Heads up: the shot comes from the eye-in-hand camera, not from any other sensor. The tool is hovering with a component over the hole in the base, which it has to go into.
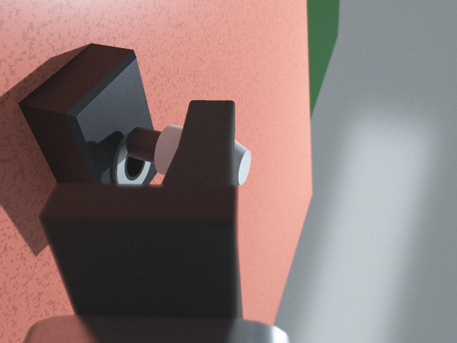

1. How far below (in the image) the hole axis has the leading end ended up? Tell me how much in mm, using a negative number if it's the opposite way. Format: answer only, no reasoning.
-6.9

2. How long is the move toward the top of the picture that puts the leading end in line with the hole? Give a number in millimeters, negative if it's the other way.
-6.9

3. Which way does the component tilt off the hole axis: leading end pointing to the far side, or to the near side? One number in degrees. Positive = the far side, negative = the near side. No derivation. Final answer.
0

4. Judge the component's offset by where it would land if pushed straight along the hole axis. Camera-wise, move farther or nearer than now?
Farther

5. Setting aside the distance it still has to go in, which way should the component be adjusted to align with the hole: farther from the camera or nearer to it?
Farther
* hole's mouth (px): (135, 162)
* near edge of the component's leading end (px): (126, 139)
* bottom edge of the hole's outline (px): (131, 177)
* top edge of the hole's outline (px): (139, 146)
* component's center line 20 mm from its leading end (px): (183, 153)
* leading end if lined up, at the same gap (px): (138, 162)
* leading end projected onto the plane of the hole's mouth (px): (128, 140)
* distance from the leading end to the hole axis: 10.5 mm
